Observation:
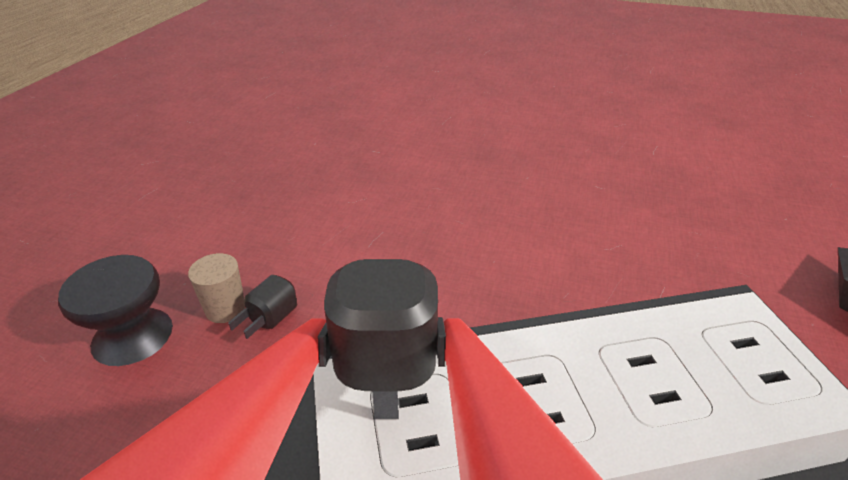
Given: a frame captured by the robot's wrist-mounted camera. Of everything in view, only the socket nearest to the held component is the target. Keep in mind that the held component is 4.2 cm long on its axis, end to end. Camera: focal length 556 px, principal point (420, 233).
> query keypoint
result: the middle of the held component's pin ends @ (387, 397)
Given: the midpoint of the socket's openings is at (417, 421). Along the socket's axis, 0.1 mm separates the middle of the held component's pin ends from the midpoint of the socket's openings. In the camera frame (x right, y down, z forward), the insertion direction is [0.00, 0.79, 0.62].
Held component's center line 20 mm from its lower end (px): (385, 348)
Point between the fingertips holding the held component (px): (385, 331)
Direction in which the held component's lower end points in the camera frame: [0.00, 0.79, 0.62]
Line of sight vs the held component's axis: 35°
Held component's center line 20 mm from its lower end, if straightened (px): (385, 348)
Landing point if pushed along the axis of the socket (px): (387, 397)
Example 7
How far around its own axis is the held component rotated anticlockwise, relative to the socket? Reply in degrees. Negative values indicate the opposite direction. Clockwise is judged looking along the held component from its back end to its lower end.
-12
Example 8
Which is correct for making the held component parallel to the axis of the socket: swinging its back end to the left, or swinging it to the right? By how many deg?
0°
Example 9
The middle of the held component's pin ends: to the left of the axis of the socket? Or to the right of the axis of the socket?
Left
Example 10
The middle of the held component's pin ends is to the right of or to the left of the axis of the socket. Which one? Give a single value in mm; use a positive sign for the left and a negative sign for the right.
8
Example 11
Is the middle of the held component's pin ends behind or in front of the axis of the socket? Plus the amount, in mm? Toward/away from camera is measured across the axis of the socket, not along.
8 mm behind
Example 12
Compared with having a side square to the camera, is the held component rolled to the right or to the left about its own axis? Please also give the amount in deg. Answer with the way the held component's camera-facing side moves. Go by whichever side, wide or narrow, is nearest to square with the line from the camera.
5° left
